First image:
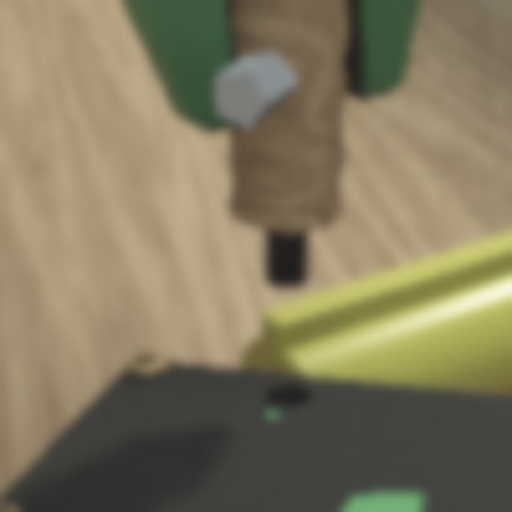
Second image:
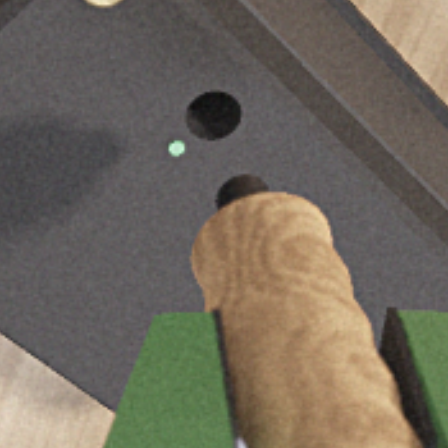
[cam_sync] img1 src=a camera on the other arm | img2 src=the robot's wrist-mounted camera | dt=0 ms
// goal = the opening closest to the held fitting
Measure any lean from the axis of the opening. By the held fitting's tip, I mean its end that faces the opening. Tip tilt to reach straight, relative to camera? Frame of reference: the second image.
3° away from the camera.

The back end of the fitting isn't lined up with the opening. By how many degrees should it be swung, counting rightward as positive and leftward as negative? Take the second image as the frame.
-4°

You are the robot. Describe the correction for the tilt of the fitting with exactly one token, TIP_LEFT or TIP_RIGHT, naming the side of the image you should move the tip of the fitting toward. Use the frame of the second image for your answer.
TIP_RIGHT

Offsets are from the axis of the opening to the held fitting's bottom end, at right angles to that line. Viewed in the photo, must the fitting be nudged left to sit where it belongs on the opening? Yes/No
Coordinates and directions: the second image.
Yes
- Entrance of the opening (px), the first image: x=287, y=396
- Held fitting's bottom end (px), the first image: x=285, y=280
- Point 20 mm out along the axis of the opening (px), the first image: x=276, y=271
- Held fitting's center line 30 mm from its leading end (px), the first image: x=286, y=69
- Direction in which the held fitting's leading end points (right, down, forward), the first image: [-0.08, 0.85, 0.52]
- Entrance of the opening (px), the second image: x=213, y=116
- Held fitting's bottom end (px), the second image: x=241, y=195
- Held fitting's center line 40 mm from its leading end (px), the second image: x=328, y=444
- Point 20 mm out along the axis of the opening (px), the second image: x=232, y=204
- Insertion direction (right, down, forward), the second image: [-0.04, -0.65, 0.76]
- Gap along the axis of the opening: 1.82 cm
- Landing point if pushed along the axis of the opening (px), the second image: x=223, y=116
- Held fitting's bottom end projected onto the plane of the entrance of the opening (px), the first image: x=296, y=394
